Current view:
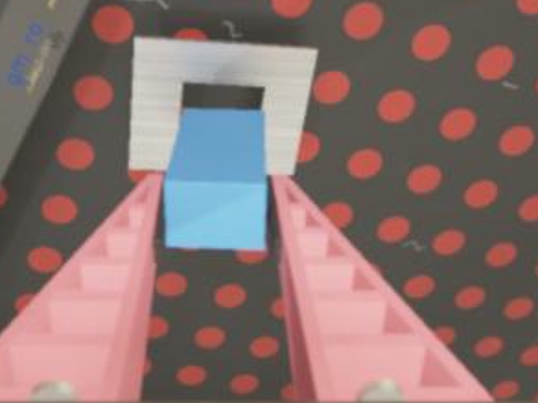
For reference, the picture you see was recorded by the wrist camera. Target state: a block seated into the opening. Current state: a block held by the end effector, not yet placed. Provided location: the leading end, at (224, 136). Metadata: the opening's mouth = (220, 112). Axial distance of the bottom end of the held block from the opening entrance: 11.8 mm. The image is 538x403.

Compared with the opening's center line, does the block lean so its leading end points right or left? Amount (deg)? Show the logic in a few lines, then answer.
Leading end at (224, 136)
30 mm back along its center line: (216, 200)
If it were straight, that would be at (237, 213)
The difference has a component of 17.8 px left
At about 4.85 px/mm, that's 17.8 / 4.85 = 3.7 mm
Its tail end leans asin(3.7 / 30) = 7° that way, so its leading end points right
Answer: Right, 7 degrees

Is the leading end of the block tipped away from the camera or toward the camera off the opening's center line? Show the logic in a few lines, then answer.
If it were straight, the block would be seen about 33° from end-on
It's seen about 26° from end-on
Its tail end leans 33 - 26 = 7° toward the camera, so its leading end points away from the camera
Answer: Away

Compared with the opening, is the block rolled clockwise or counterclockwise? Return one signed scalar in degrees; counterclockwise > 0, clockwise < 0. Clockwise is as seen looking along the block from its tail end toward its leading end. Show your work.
Across its leading end, its midline runs from (184, 135) to (263, 137)
Matched to the opening, that would run from (184, 132) to (263, 141)
So it's rolled about 6° counterclockwise
Answer: +6

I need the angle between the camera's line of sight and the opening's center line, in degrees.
30 degrees

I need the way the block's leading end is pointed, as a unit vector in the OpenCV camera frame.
[0.06, -0.38, 0.92]

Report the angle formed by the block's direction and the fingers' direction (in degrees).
4 degrees

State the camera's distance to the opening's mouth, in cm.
16.5 cm

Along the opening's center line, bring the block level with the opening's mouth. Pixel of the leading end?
(220, 113)
